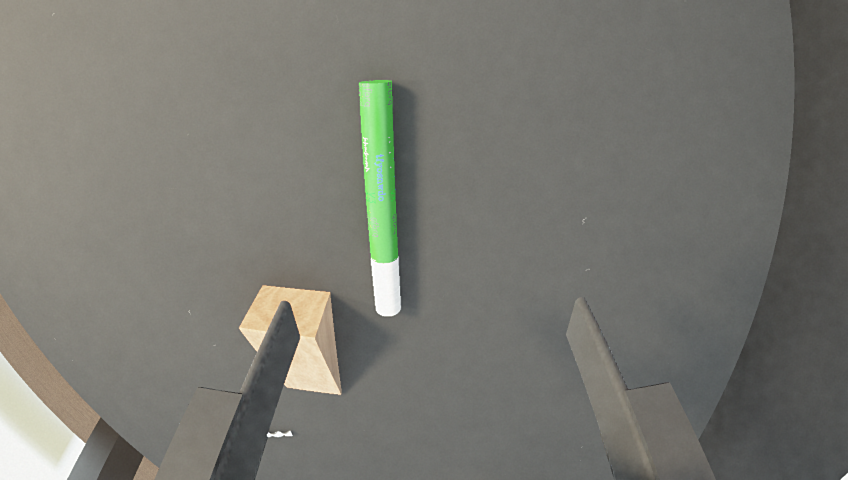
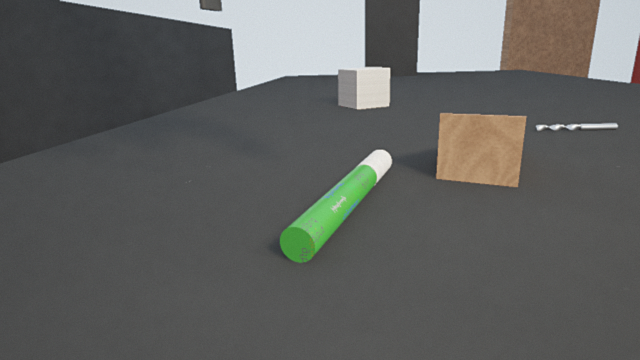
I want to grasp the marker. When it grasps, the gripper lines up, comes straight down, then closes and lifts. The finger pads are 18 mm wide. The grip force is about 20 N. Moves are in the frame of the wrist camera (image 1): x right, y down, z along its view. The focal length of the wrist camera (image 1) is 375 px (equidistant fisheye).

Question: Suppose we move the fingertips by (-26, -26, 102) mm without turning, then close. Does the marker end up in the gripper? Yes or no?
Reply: Yes

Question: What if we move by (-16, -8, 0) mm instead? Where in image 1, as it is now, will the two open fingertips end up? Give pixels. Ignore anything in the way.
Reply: (251, 294) and (524, 294)

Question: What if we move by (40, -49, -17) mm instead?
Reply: (417, 157) and (696, 167)

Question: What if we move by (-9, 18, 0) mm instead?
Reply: (274, 370) and (540, 372)

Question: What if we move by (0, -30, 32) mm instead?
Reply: (320, 232) and (542, 229)
